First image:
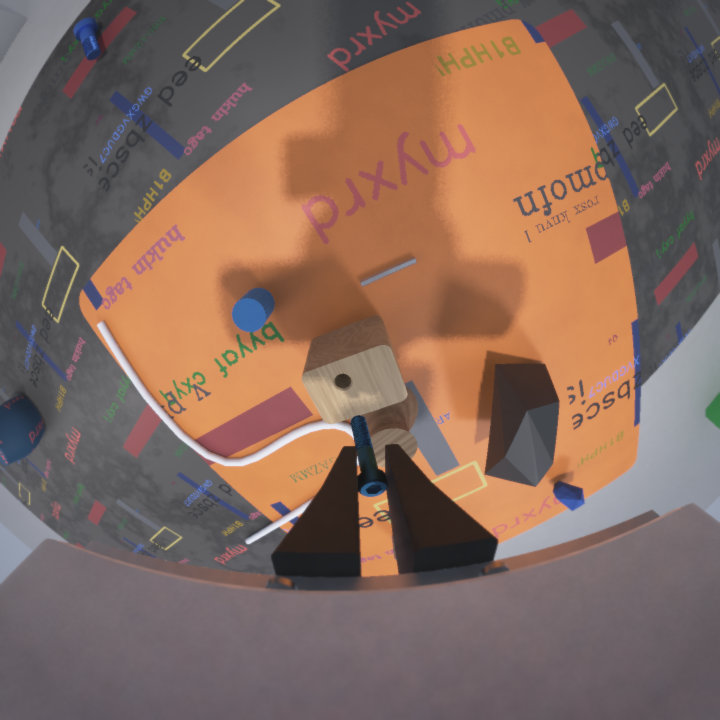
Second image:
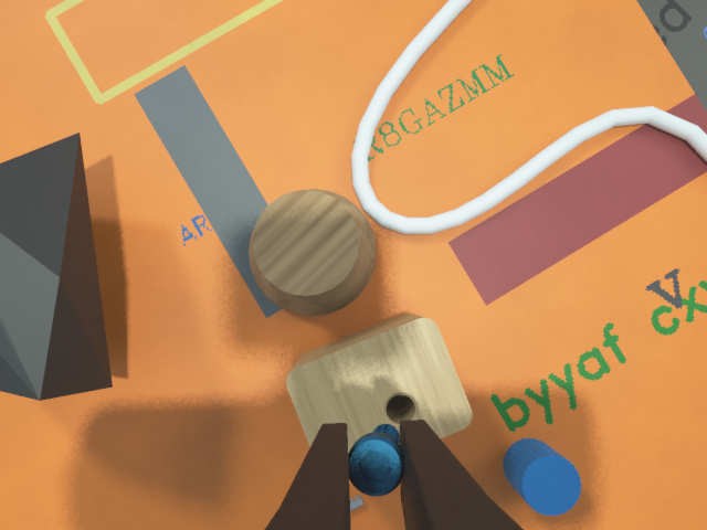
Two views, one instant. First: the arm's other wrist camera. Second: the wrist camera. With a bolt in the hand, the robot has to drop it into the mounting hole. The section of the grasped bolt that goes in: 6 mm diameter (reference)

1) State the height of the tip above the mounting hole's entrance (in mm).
29.0 mm
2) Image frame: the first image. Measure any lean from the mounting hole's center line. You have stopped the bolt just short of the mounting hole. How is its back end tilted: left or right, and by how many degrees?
Right, 7°
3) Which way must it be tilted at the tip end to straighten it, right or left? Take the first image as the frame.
right
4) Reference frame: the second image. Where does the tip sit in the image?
[385, 437]
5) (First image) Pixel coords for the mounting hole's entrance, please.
[342, 381]
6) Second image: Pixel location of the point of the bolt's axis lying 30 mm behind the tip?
[375, 464]
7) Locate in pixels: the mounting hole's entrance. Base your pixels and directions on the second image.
[401, 409]
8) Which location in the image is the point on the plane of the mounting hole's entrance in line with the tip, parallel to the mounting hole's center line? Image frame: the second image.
[377, 410]
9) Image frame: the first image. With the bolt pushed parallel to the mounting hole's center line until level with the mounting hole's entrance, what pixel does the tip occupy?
[356, 381]
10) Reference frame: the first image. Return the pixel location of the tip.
[358, 420]
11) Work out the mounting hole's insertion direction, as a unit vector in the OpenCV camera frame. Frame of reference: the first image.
[-0.03, -0.44, 0.90]
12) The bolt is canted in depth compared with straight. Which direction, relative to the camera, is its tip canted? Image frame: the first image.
Toward the camera
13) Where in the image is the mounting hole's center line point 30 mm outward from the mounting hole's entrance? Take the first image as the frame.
[341, 422]
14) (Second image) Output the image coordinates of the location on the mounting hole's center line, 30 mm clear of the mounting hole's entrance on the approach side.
[415, 438]
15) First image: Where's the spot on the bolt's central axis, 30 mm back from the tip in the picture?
[372, 485]
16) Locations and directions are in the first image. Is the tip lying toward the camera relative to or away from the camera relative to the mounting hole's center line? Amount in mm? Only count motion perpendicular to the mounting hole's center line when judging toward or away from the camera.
toward, 0.1 mm
